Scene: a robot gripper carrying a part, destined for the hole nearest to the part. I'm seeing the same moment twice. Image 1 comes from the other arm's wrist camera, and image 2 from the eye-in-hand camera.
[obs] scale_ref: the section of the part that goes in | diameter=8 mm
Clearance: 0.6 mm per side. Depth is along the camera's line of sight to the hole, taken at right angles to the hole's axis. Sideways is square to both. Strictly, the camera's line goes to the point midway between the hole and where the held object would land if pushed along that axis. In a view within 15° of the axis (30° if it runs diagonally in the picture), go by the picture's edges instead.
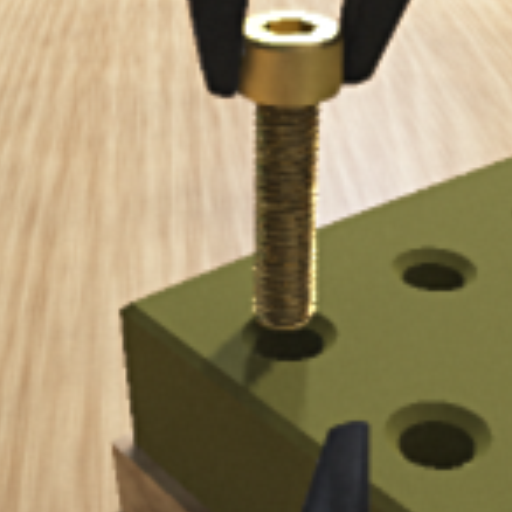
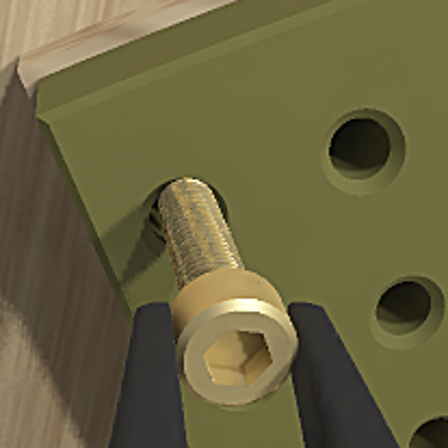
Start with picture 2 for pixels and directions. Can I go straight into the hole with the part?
No. Move the part 1.1 mm left and 2.7 mm to the far side. Then push it straight in.
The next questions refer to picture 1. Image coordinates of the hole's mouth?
[289, 333]
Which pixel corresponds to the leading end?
[283, 314]
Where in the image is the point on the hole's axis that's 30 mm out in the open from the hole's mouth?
[291, 119]
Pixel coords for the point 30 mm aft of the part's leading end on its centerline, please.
[287, 104]
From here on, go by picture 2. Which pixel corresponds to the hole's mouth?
[183, 221]
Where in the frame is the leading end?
[186, 204]
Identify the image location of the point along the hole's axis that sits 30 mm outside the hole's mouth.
[219, 320]
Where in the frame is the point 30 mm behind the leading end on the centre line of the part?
[222, 310]
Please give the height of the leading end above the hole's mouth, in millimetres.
1.2 mm
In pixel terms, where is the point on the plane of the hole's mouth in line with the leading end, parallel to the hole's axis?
[185, 201]
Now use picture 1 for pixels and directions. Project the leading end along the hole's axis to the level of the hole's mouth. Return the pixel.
[283, 321]
